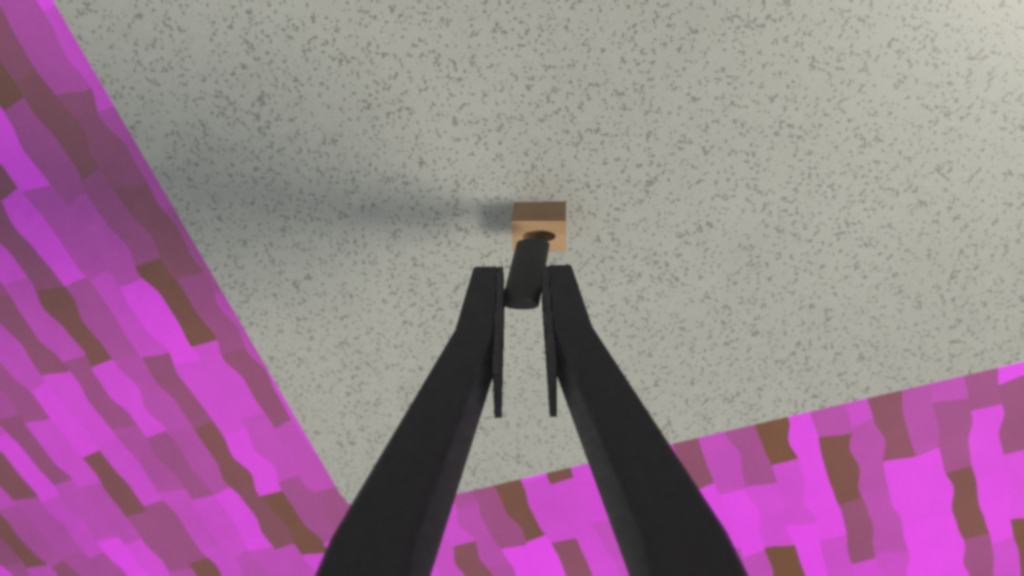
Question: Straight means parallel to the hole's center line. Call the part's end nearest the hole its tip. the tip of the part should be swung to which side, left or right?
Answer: left
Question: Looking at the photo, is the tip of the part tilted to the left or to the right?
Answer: To the right.
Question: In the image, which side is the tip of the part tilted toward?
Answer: Right
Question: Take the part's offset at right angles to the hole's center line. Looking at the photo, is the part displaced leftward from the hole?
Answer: Yes
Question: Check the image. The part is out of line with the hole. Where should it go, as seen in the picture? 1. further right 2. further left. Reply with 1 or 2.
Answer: 1
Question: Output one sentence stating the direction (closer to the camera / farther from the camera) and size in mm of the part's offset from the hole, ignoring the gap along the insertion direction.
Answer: The part is 2.1 mm closer to the camera.
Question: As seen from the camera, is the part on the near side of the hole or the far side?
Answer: near
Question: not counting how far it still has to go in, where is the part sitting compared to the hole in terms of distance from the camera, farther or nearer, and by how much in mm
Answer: nearer, 2.1 mm
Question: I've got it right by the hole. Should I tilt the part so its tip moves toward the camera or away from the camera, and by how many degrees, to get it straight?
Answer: Tip away from the camera, 4°
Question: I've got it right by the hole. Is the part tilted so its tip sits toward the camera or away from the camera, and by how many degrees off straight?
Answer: Tip toward the camera, 4°
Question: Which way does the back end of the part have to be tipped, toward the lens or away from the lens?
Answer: Toward the lens
